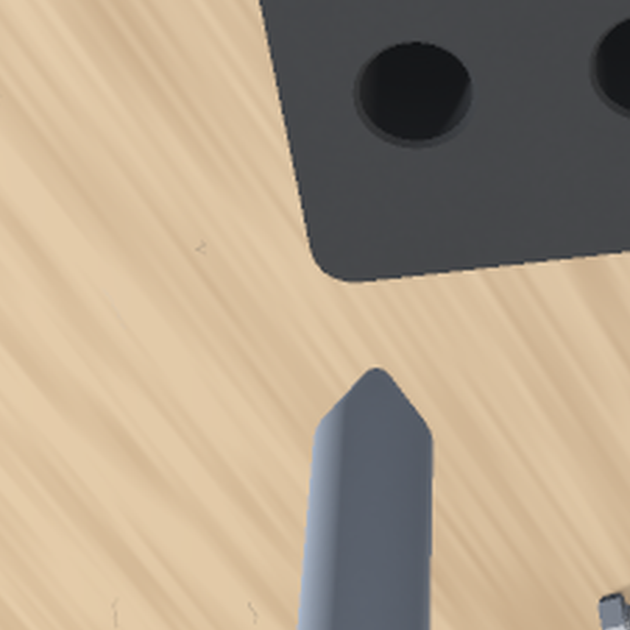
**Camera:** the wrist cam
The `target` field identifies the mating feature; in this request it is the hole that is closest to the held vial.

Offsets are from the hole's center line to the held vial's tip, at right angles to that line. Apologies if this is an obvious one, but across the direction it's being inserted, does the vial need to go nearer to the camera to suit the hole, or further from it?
nearer

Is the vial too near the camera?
No

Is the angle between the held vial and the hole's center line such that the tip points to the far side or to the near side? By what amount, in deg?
0°
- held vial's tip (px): (376, 379)
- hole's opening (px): (415, 95)
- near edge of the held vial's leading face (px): (377, 368)
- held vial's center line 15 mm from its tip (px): (370, 507)
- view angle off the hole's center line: 30°
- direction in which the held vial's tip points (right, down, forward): [0.00, -0.53, 0.85]

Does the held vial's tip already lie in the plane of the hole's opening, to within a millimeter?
no
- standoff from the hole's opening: 38.1 mm
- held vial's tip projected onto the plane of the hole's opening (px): (389, 123)
